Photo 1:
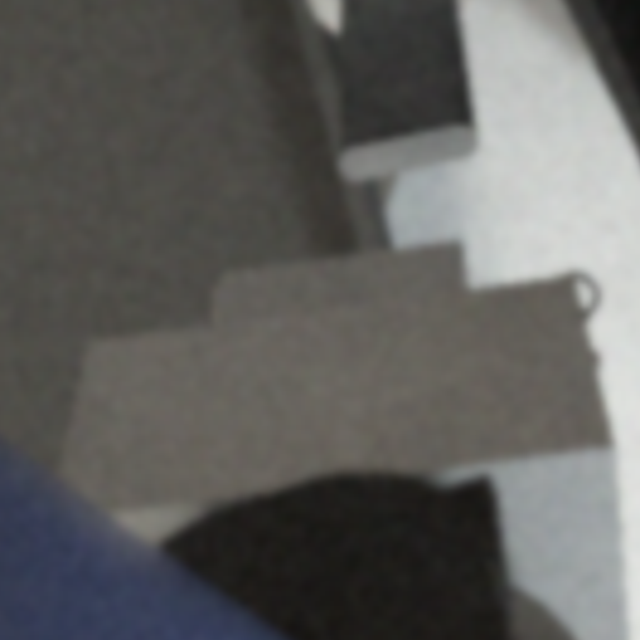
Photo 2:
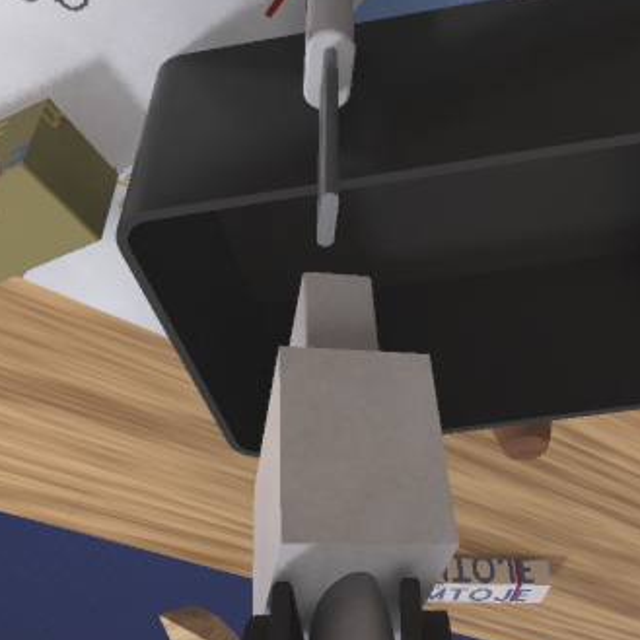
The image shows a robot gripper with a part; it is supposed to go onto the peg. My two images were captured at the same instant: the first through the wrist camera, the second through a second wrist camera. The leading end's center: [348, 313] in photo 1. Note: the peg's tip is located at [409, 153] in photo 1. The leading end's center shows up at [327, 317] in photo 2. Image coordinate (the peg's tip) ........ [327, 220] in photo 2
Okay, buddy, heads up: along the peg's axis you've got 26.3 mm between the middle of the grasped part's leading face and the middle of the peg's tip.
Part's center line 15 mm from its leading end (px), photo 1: [349, 405]
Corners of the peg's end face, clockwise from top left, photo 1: [337, 151], [474, 123], [480, 156], [344, 183]
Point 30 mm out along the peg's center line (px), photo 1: [420, 319]
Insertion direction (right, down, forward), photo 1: [-0.01, -0.63, 0.77]
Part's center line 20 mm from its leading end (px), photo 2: [334, 438]
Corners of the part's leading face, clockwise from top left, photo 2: [303, 270], [371, 275], [348, 358], [287, 355]
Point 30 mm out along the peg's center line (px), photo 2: [326, 361]
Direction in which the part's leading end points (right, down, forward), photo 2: [-0.09, -0.75, 0.66]
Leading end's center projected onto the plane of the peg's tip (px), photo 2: [328, 195]
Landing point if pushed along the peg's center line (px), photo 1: [347, 170]

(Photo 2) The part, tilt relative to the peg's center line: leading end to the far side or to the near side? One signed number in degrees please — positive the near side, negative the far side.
+1

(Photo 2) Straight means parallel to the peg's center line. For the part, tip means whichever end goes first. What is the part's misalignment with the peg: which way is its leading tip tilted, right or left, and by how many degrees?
Left, 3 degrees

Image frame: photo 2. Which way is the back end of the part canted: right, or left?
It's canted right.

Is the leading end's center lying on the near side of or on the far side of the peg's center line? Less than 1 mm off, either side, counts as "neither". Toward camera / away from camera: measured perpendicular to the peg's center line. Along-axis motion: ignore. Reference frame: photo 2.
Near side

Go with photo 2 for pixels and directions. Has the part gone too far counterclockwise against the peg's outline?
No

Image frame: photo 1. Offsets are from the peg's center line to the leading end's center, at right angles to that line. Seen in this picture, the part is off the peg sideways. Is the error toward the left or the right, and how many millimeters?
Toward the left, 5.3 mm

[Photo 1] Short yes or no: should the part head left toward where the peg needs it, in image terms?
No

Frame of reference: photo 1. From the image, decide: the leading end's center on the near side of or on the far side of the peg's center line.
Far side
